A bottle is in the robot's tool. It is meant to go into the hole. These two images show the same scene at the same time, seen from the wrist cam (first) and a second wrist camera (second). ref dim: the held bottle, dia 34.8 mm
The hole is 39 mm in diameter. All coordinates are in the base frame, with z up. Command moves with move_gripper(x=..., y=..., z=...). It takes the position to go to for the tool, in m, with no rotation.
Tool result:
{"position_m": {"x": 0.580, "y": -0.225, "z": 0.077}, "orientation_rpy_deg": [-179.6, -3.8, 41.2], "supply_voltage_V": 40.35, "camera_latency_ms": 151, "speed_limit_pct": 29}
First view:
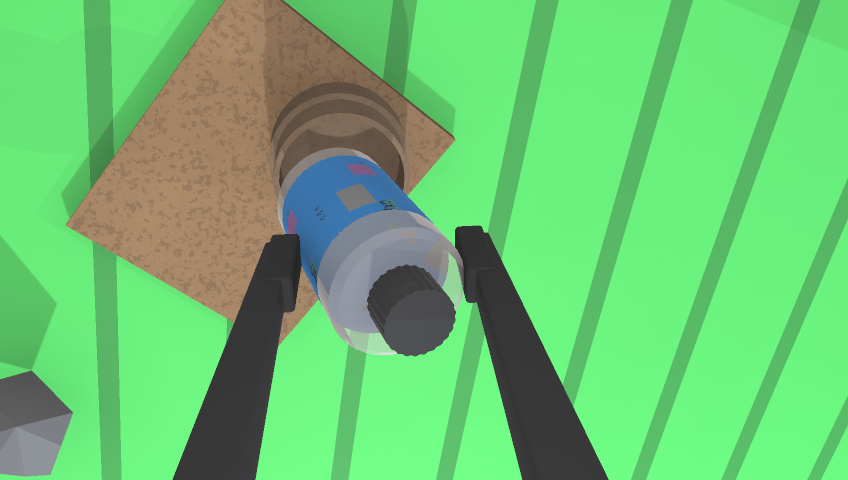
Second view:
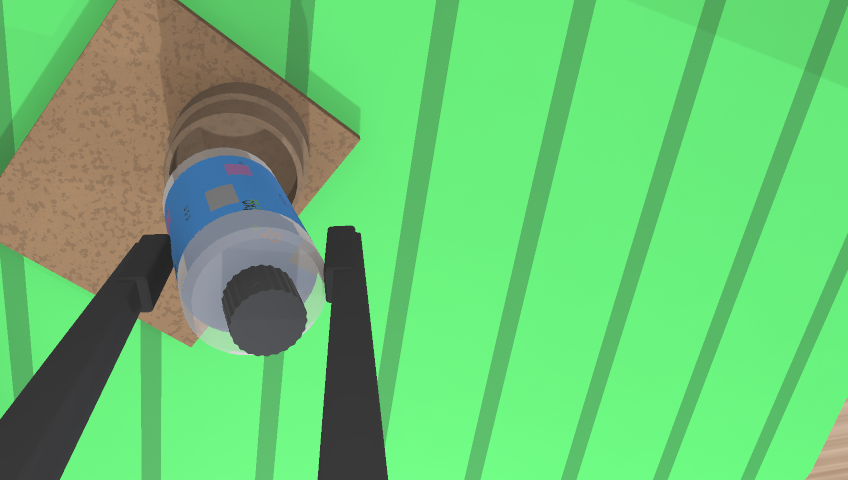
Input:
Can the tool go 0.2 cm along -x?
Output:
move_gripper(x=0.578, y=-0.225, z=0.077)
